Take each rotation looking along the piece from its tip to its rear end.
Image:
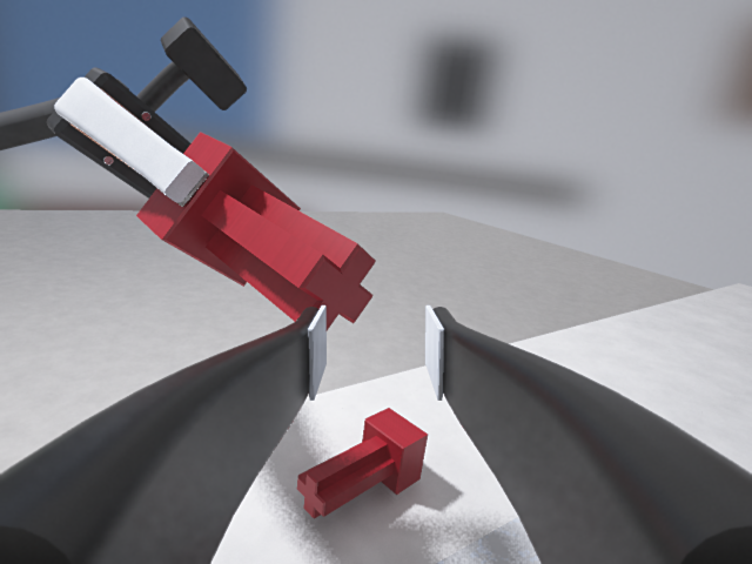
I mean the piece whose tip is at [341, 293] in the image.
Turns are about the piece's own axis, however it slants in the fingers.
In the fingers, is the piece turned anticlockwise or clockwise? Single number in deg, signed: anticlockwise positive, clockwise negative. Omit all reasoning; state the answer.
2

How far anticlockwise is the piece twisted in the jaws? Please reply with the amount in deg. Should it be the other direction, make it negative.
2
